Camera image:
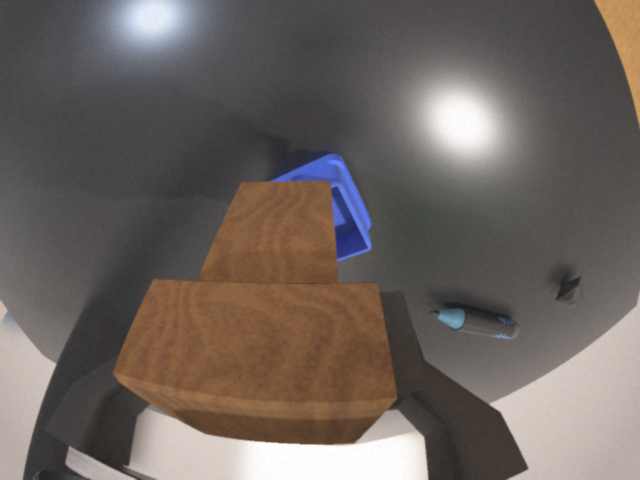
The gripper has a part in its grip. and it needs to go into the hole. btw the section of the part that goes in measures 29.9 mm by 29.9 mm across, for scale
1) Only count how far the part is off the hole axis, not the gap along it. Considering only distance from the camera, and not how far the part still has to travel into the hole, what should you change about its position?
Move it farther from the camera

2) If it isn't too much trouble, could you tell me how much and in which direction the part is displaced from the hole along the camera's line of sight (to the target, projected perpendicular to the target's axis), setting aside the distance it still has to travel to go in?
10.0 mm toward the camera

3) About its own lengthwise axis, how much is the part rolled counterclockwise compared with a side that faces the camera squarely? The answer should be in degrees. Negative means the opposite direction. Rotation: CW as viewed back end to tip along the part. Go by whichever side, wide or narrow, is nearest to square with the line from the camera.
11

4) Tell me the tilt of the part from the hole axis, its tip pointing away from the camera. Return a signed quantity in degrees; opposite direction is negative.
1

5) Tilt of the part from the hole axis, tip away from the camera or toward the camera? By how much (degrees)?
1 degree away

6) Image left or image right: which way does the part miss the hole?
Image left

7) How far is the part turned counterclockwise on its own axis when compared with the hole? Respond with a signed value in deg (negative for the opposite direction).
-26
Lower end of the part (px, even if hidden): (288, 216)
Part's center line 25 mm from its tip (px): (281, 264)
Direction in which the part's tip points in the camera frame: [-0.01, -0.64, 0.77]
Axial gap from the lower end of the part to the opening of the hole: 3.2 mm
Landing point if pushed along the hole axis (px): (289, 211)
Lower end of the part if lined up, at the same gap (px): (315, 239)
